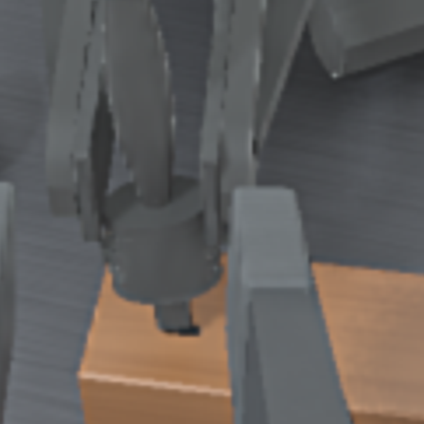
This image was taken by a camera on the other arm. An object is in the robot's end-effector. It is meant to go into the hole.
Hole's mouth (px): [181, 329]
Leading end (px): [174, 324]
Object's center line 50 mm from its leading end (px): [129, 20]
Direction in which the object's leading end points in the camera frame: [0.09, 0.65, 0.76]
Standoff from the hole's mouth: 2.9 mm
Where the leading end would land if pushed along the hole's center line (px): [175, 339]
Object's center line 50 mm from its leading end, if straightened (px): [148, 21]

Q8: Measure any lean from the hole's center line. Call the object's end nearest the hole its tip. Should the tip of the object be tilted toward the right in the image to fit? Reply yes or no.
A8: no

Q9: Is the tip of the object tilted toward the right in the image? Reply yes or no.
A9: yes

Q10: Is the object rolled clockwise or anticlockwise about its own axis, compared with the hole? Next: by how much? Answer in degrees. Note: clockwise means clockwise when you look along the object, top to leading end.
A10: Unclear from this view: somewhere between 6 deg anticlockwise and 34 deg anticlockwise. A closer look or another angle would help.

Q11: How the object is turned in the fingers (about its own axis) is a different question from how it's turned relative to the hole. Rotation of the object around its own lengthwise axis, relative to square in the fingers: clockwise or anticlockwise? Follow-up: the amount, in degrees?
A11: Unclear from this view: probably between 4 deg anticlockwise and 32 deg anticlockwise. A closer look or another angle would help.

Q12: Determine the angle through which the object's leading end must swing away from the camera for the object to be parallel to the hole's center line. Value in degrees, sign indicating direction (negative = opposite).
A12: 0
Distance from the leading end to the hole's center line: 1.6 mm
